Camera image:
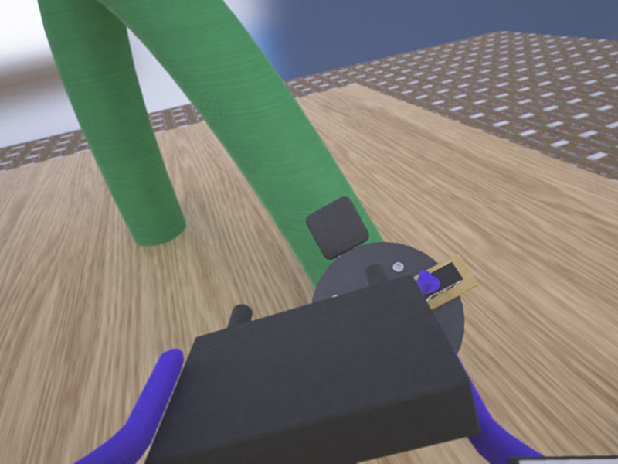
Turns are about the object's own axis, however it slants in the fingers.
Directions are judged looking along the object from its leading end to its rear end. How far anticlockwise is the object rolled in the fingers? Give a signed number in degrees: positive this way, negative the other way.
-18
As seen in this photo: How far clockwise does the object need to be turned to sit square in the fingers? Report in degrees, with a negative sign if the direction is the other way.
18
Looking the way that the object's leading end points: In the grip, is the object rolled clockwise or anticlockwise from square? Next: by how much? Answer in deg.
Anticlockwise, 18 degrees
